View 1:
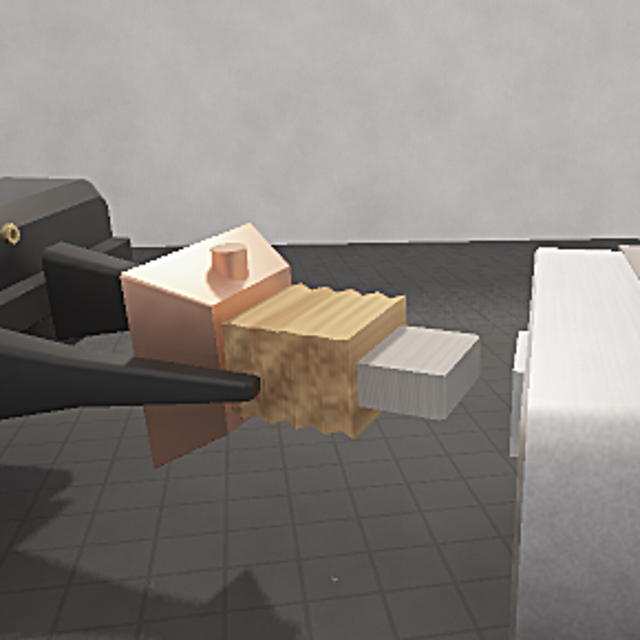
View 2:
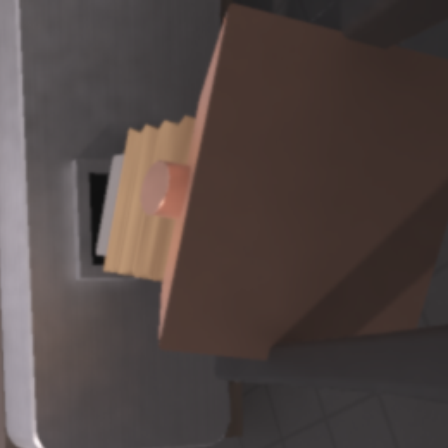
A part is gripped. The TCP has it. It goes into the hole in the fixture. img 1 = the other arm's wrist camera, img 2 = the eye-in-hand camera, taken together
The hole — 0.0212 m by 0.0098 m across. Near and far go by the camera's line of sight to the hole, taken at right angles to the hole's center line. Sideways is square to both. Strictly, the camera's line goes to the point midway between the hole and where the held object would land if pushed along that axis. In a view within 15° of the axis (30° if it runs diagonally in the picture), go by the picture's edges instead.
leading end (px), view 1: (463, 376)
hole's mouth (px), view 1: (514, 388)
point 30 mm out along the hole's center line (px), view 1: (362, 378)
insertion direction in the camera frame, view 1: [0.99, 0.05, -0.15]
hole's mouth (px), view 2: (109, 219)
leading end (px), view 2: (122, 209)
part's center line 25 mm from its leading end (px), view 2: (184, 209)
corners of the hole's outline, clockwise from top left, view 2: (88, 172), (127, 173), (130, 265), (92, 265)
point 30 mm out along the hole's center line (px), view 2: (180, 183)
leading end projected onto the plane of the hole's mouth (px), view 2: (102, 219)
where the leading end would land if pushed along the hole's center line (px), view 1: (515, 379)

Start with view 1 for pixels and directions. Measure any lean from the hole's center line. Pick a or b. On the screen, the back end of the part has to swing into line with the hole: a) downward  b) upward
a

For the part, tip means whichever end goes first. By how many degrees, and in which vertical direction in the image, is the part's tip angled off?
4.4° down

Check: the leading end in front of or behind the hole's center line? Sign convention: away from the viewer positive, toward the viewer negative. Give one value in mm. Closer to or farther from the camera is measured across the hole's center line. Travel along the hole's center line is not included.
-0.6

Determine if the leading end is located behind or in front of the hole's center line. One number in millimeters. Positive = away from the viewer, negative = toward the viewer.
-0.6

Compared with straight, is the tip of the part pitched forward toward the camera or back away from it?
The tip is pitched forward toward the camera.

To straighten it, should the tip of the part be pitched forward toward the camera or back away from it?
The tip should be pitched back away from the camera.

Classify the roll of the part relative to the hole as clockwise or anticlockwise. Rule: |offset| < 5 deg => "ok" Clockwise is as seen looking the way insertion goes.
clockwise

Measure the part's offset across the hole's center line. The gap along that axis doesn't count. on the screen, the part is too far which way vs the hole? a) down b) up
b

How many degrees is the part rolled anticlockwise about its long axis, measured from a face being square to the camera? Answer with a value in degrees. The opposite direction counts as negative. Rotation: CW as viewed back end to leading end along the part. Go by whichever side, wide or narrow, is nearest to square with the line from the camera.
-26.4
